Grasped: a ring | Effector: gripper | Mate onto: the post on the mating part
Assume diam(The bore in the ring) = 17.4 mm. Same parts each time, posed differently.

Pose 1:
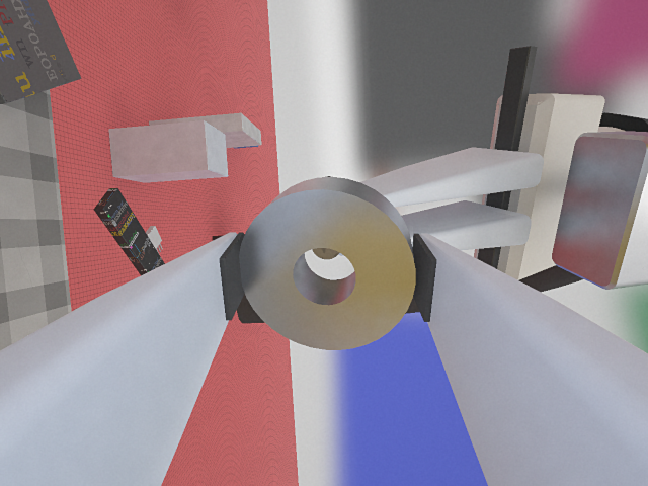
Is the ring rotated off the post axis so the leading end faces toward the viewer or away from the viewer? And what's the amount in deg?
toward, 3°

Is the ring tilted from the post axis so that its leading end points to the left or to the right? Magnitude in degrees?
right, 8°

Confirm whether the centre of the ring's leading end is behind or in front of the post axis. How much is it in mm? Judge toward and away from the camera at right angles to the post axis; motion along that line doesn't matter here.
behind, 1.5 mm

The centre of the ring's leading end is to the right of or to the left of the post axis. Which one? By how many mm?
right, 1.7 mm
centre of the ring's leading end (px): [332, 255]
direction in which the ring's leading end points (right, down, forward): [0.16, -0.39, 0.91]

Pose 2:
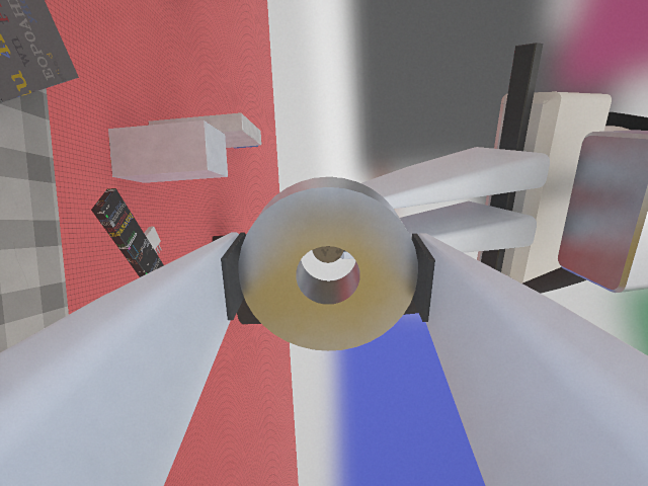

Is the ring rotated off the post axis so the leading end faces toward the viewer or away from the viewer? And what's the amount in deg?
0°

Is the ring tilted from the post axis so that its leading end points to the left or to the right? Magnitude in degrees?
0°

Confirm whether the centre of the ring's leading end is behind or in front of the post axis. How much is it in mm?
behind, 2.2 mm

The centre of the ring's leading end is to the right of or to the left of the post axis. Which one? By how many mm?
right, 0.3 mm
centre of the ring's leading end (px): [328, 255]
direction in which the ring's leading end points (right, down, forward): [0.01, -0.36, 0.93]

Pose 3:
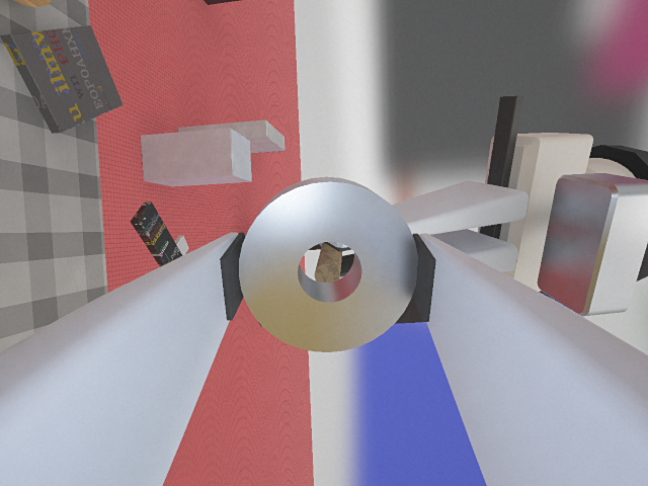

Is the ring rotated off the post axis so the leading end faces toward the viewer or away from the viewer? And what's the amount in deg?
away, 6°

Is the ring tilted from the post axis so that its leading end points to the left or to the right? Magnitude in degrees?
left, 7°

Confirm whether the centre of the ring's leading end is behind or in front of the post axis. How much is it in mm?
in front, 17.0 mm
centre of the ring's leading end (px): [326, 256]
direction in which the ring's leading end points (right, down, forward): [-0.07, -0.27, 0.96]

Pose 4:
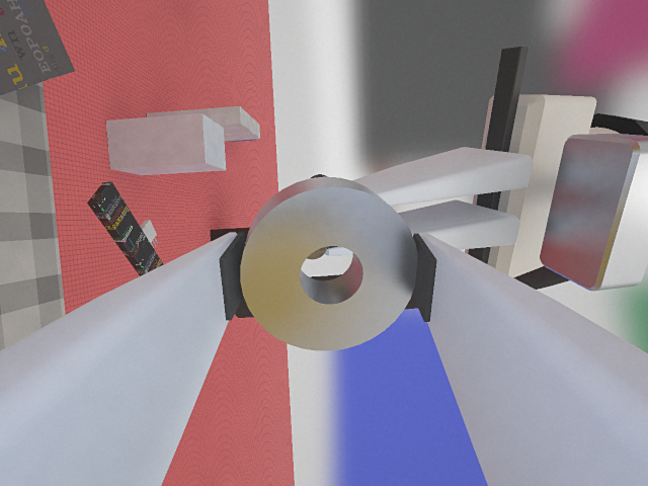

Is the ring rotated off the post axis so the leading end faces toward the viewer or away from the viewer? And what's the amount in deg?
away, 2°

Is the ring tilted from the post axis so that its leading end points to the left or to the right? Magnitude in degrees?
left, 8°

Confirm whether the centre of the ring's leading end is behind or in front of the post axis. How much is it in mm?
behind, 1.0 mm

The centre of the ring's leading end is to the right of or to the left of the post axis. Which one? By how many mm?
right, 4.5 mm
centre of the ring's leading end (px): [325, 255]
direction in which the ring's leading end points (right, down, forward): [-0.12, -0.35, 0.93]

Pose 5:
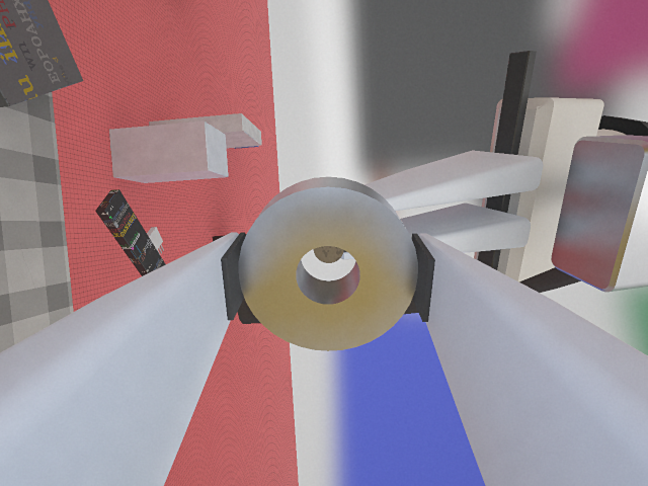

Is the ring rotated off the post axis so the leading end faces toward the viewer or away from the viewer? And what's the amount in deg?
0°

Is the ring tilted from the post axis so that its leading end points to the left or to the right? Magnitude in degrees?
0°

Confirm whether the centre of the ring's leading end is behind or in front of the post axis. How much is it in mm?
0.0 mm

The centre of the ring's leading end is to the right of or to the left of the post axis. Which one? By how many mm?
0.0 mm
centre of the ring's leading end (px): [328, 255]
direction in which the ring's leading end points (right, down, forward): [0.01, -0.35, 0.94]

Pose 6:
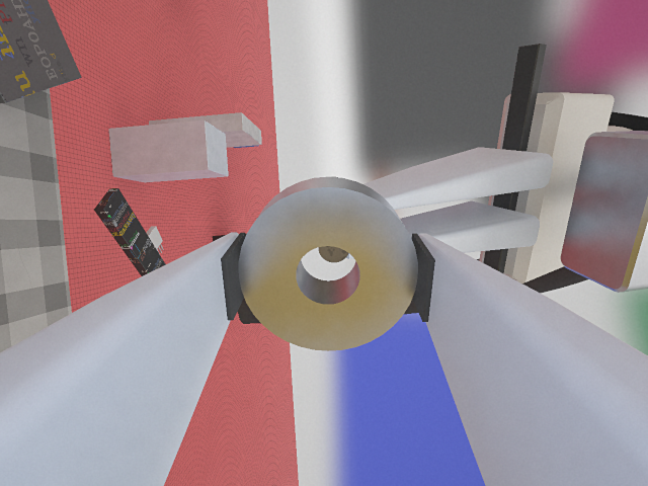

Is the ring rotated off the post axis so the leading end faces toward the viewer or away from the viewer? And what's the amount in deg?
0°

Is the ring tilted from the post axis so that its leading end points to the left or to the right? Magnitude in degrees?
0°

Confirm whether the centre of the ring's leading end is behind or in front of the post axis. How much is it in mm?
behind, 2.0 mm

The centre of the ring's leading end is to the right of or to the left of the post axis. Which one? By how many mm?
left, 1.7 mm
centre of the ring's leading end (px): [328, 255]
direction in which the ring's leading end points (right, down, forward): [0.01, -0.35, 0.93]

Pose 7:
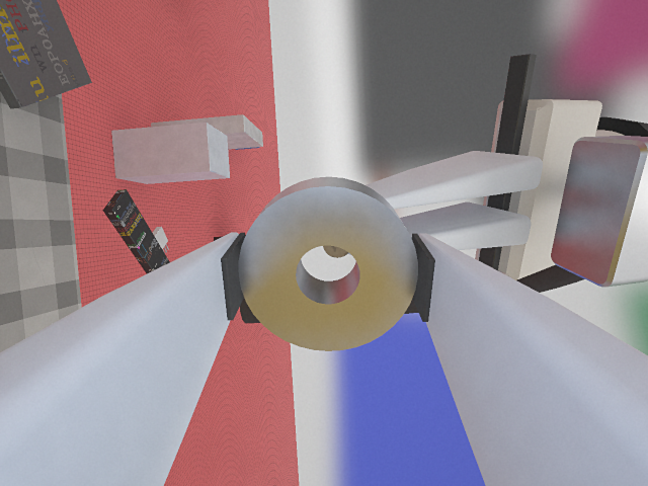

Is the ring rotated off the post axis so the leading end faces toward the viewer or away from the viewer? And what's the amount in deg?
0°

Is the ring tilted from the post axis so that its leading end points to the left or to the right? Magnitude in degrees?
0°

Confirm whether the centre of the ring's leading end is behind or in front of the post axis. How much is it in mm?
in front, 0.3 mm

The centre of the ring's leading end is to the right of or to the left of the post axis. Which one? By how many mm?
left, 2.8 mm
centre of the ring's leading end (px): [328, 255]
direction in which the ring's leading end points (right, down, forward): [0.02, -0.34, 0.94]

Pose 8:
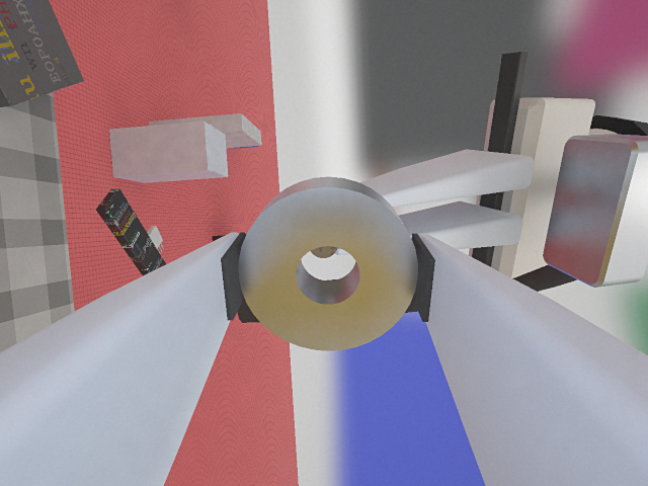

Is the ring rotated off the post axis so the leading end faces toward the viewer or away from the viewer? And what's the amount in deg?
0°

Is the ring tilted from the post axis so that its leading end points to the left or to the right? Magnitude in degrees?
0°

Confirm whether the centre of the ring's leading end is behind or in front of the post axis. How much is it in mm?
0.0 mm

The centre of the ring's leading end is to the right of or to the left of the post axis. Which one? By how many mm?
right, 1.9 mm
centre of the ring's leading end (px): [328, 255]
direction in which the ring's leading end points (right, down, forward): [0.02, -0.36, 0.93]
